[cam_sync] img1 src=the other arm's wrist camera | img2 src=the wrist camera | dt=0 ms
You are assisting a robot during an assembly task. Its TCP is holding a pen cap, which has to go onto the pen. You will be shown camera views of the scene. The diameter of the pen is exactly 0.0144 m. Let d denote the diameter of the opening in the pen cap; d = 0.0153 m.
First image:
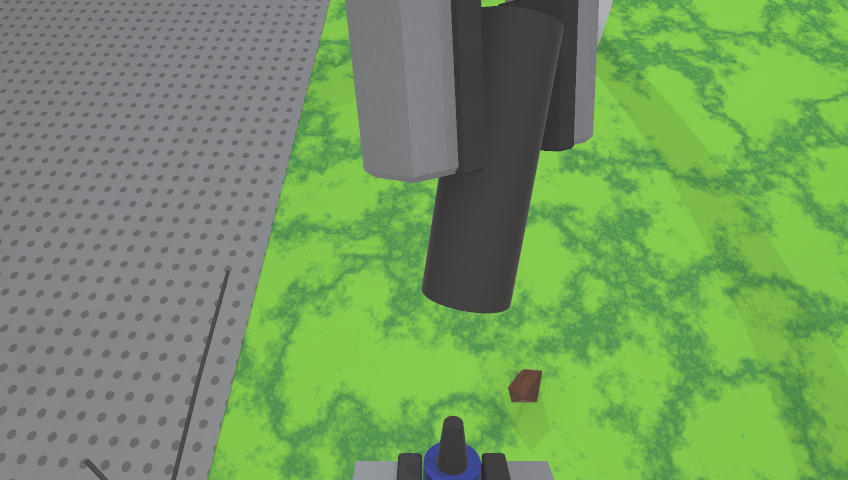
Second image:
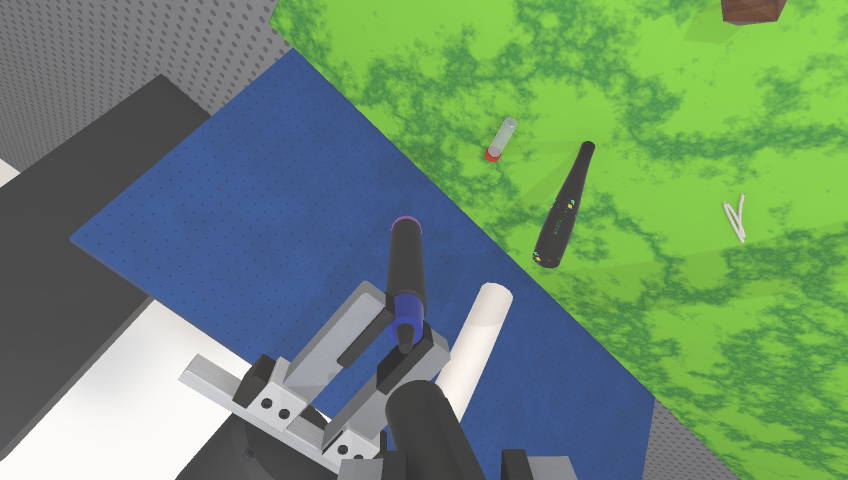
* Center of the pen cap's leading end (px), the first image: (465, 297)
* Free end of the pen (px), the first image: (453, 422)
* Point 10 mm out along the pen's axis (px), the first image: (454, 384)
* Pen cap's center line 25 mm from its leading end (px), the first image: (487, 172)
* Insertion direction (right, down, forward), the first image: [0.00, 0.94, 0.35]
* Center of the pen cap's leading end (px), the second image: (415, 405)
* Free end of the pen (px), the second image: (405, 348)
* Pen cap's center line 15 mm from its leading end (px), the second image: (428, 442)
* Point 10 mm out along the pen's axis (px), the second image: (405, 366)
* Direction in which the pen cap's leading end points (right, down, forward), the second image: [-0.26, -0.32, 0.91]
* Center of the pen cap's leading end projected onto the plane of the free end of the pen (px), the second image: (413, 347)
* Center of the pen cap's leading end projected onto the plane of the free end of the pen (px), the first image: (461, 415)

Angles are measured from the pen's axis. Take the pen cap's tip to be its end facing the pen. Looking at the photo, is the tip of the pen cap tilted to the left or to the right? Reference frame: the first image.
To the left.

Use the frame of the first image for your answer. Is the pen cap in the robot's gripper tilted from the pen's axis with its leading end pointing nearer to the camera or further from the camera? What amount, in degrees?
Nearer, 11°

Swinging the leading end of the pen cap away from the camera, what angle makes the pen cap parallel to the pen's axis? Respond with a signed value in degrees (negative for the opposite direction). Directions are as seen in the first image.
11

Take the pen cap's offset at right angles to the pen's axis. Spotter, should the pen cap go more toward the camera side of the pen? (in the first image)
Yes

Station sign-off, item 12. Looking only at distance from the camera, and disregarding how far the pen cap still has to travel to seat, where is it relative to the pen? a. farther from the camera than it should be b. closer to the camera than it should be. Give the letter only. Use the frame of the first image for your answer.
a
